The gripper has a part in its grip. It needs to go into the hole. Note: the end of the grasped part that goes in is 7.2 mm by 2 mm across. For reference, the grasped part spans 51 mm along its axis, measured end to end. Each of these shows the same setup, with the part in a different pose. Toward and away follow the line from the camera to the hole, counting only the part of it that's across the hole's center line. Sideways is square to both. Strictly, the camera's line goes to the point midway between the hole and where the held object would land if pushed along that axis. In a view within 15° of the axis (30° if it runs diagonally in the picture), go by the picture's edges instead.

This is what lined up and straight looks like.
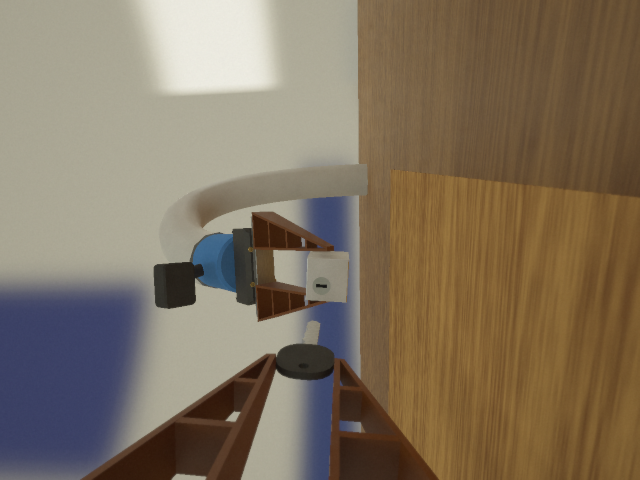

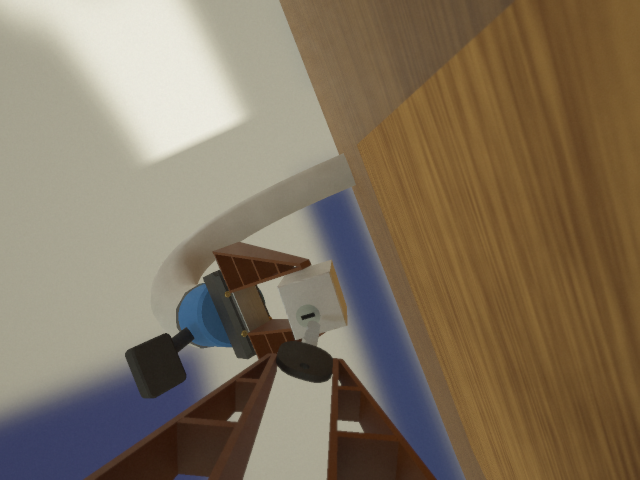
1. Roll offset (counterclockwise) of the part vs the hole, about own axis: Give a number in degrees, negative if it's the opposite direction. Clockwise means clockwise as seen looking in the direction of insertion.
-34

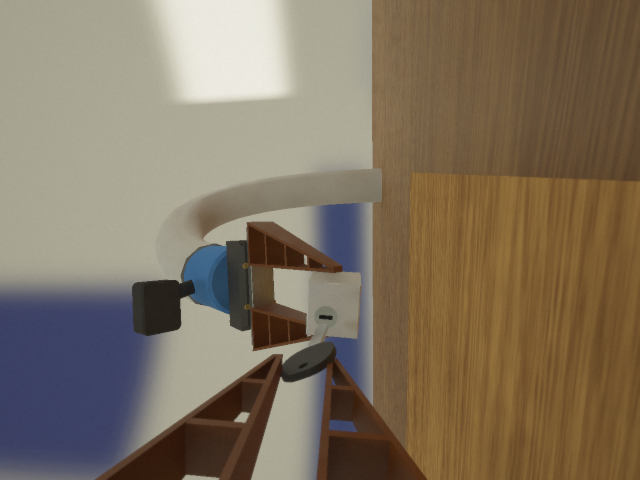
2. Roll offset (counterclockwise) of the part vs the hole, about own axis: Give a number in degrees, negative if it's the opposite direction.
27

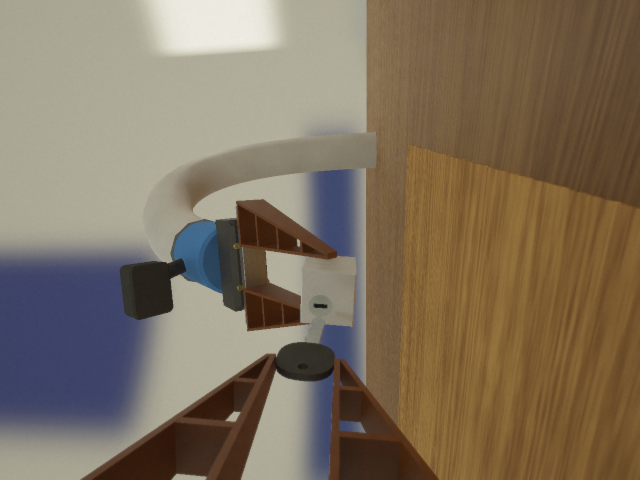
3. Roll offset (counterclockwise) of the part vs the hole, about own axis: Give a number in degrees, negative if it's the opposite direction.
0

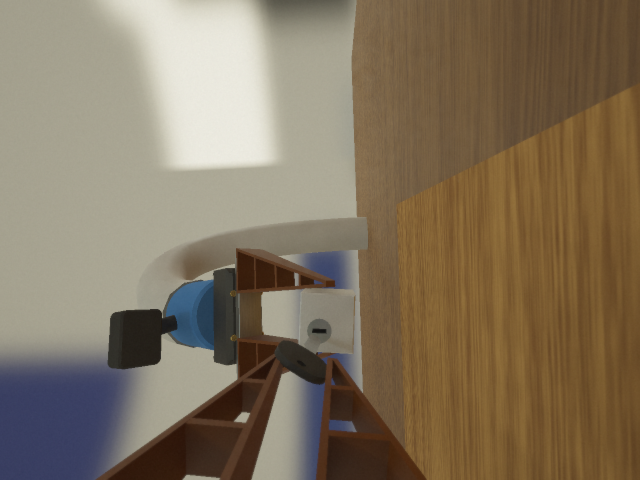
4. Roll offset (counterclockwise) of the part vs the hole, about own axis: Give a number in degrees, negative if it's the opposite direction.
-28

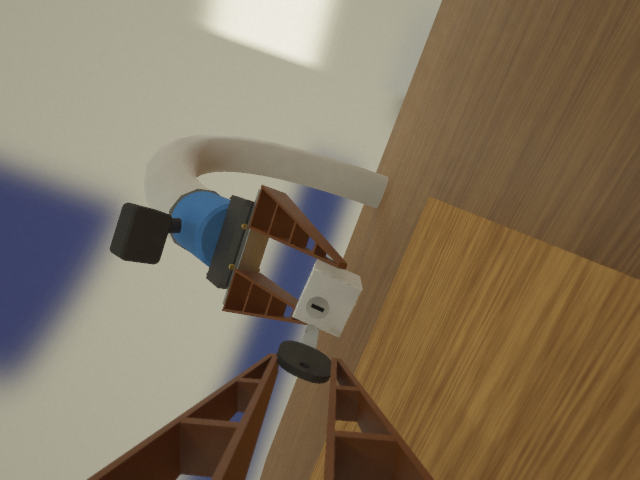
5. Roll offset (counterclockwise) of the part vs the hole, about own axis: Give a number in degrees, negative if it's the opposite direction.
2

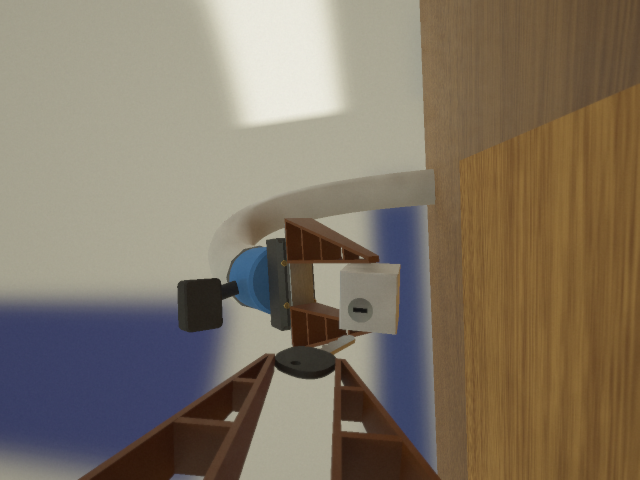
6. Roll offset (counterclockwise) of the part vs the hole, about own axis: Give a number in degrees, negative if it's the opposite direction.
-3
